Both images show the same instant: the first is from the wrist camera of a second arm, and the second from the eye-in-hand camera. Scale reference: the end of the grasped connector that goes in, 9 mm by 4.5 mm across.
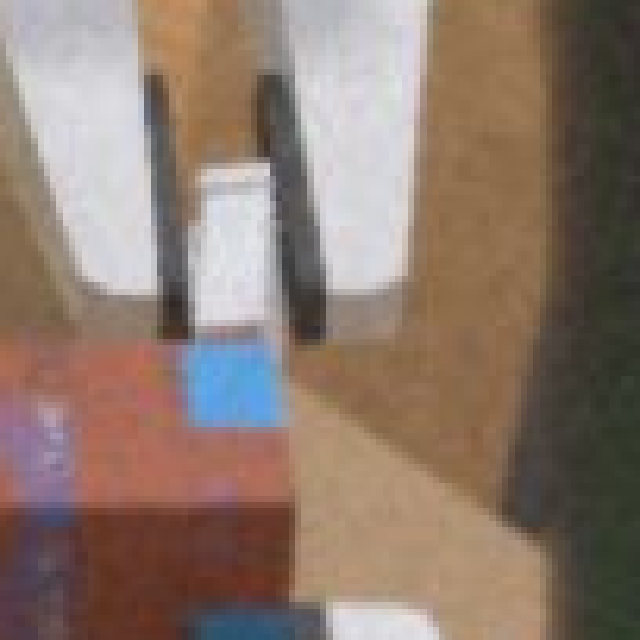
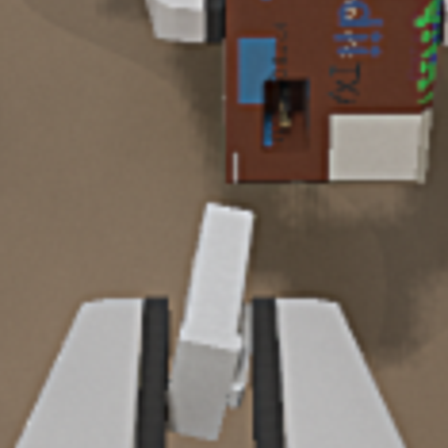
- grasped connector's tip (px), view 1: [236, 380]
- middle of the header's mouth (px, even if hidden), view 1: [150, 563]
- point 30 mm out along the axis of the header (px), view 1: [127, 292]
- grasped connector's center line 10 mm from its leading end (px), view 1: [240, 301]
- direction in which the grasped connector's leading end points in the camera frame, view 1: [-0.10, 0.49, -0.86]
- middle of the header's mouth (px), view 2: [286, 116]
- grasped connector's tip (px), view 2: [222, 243]
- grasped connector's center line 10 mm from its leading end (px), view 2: [211, 313]
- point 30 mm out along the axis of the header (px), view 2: [300, 303]
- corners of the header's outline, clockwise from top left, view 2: [263, 77], [311, 77], [308, 153], [261, 153]
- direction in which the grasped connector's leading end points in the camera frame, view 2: [0.12, -0.56, 0.82]
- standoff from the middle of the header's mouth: 20 mm
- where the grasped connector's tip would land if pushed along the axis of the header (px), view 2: [220, 123]
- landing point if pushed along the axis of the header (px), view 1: [265, 573]

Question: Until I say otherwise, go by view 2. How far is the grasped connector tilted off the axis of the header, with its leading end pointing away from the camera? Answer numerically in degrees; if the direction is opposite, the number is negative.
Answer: 0

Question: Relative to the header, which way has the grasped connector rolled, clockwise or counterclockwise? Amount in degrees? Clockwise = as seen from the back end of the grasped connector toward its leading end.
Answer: 10° clockwise

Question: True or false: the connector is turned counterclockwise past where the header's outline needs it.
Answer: False

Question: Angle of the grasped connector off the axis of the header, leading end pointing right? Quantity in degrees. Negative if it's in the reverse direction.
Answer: 6

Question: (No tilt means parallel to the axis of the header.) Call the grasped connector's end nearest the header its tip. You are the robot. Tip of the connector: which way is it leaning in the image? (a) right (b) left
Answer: a

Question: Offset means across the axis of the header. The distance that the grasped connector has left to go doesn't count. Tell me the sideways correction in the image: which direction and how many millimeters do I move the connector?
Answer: Right, 7 mm

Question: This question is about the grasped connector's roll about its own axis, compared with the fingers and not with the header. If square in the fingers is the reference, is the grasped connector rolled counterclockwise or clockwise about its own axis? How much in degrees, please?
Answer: 10° clockwise
